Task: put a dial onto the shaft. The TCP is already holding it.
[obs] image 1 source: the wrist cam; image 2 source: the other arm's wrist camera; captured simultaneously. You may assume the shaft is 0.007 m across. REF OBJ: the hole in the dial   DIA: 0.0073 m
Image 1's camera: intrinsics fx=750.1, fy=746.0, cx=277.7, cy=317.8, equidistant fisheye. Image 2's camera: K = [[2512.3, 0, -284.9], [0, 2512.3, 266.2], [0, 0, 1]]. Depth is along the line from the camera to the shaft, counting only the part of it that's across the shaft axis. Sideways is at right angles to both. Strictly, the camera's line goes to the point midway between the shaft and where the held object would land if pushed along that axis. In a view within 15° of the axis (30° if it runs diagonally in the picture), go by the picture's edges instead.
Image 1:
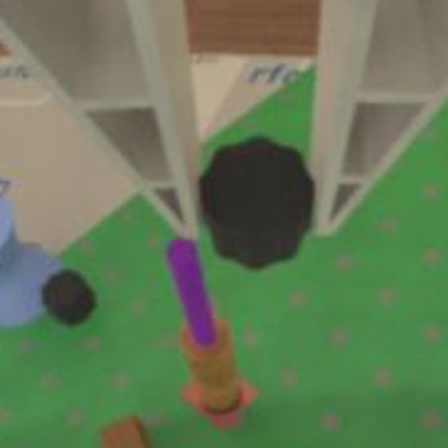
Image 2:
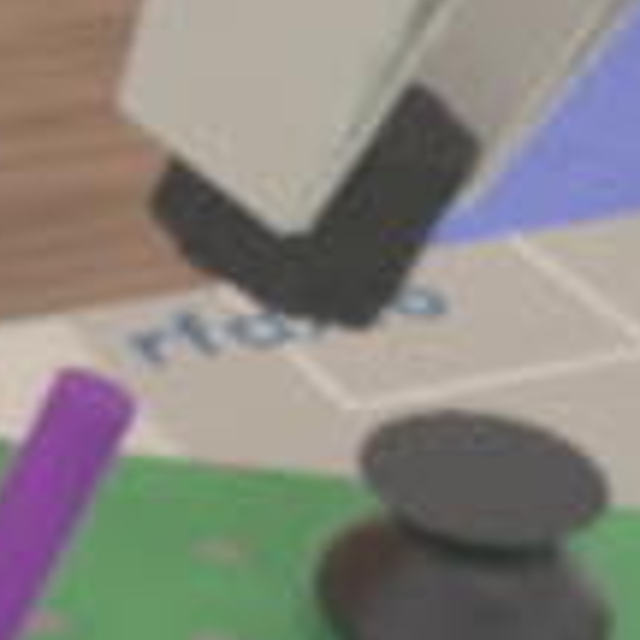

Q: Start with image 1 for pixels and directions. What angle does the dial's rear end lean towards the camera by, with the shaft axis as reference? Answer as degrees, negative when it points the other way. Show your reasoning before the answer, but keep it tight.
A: If it were straight, the dial would be seen about 27° from end-on
It's seen about 27° from end-on
Its rear end leans 27 - 27 = 0°
Answer: 0
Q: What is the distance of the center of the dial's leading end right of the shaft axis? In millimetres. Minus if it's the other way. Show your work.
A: Leading end at (257,222), shaft at (181,251)
Gap along the axis ≈ 10.5 mm
Pushed straight on, it lands at (258,244)
Its miss has a component of 76.9 px right
Scale that way ≈ 4.76 px/mm
Offset = 76.9 / 4.76 = 16.2 mm
Answer: 16.2
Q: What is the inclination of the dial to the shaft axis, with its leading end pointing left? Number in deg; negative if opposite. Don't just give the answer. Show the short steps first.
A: Leading end at (257,222)
10 mm back along its center line: (256,198)
If it were straight, that would be at (256,198)
The difference has a component of 0.4 px right
At about 5.4 px/mm, that's 0.4 / 5.4 = 0.1 mm
Its rear end leans asin(0.1 / 10) = 1° that way, so its leading end points left
Answer: 1
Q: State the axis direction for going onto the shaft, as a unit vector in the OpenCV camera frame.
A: [-0.01, 0.33, 0.94]
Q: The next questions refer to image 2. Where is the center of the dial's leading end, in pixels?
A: (267,255)
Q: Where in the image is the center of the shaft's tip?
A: (96,393)
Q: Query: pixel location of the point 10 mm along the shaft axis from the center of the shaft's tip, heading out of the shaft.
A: (151,287)
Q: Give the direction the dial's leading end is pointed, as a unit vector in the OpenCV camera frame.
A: [-0.34, 0.82, 0.46]
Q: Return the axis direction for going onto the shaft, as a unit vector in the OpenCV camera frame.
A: [-0.34, 0.82, 0.46]
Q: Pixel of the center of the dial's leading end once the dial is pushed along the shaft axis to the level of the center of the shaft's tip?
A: (210,361)
